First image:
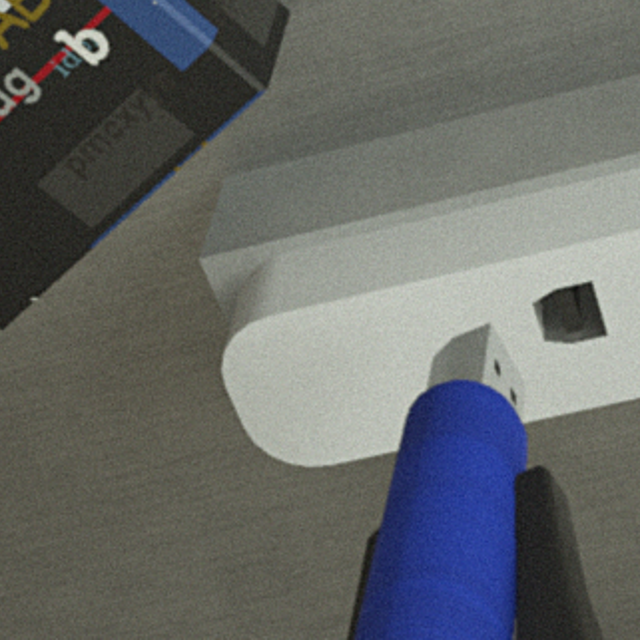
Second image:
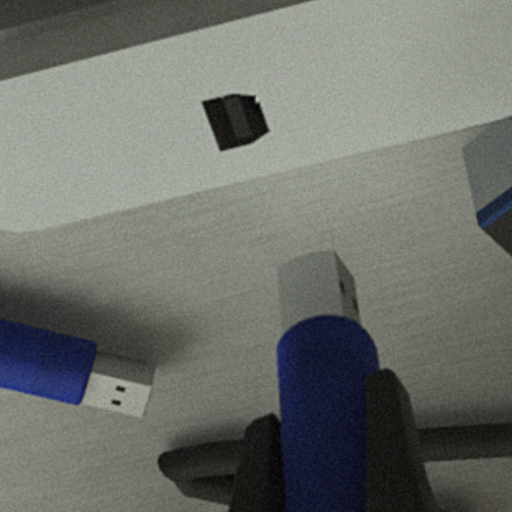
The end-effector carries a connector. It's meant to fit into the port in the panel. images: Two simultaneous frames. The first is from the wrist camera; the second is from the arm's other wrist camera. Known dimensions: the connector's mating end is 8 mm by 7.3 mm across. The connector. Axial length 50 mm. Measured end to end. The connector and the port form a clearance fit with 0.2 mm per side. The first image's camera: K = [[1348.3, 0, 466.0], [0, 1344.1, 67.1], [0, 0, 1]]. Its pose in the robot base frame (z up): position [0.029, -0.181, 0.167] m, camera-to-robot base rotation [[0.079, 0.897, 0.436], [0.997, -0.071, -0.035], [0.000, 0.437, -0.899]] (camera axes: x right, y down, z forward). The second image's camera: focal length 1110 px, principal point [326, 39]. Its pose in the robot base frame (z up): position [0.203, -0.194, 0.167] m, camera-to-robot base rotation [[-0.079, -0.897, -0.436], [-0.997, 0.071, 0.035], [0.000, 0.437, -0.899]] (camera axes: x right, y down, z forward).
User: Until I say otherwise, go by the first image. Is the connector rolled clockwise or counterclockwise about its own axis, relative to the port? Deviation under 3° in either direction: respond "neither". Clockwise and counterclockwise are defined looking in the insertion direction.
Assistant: counterclockwise
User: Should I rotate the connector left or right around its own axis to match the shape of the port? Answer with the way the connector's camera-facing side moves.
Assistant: right
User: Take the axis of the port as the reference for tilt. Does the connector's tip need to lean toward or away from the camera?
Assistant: It needs to lean toward the camera.
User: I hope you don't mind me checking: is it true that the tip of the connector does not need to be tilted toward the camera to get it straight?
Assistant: No
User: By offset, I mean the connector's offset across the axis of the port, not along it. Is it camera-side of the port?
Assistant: Yes.
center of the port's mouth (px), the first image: [569, 315]
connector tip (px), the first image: [476, 364]
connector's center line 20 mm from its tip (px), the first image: [458, 484]
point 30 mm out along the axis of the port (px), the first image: [589, 495]
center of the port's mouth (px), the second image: [237, 120]
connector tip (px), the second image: [317, 273]
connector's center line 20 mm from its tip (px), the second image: [332, 405]
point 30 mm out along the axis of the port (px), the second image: [217, 253]
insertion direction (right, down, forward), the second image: [0.00, -0.44, 0.90]
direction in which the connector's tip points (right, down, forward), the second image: [-0.09, -0.54, 0.84]
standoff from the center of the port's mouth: 21 mm
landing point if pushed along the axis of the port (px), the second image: [319, 178]
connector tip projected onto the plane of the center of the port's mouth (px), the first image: [475, 248]
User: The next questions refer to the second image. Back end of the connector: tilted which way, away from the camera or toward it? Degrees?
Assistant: Away from the camera, 7°
